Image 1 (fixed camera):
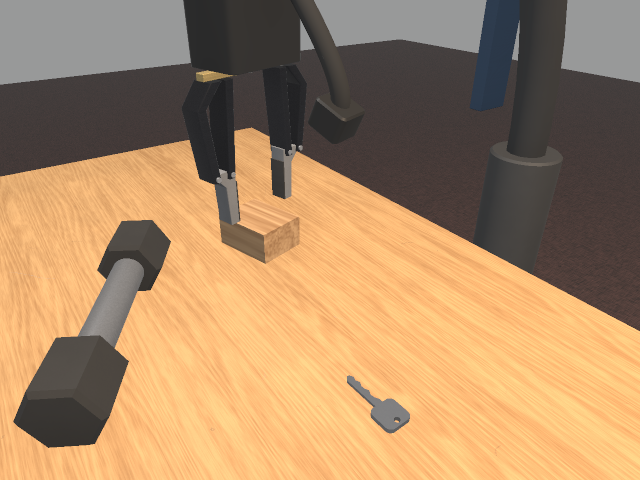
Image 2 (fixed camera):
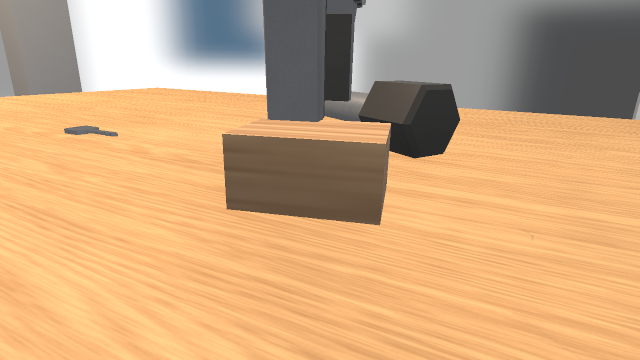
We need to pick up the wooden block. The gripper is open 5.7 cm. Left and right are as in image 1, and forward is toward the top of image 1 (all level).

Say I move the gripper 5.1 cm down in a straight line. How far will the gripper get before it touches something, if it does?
About 3.9 cm
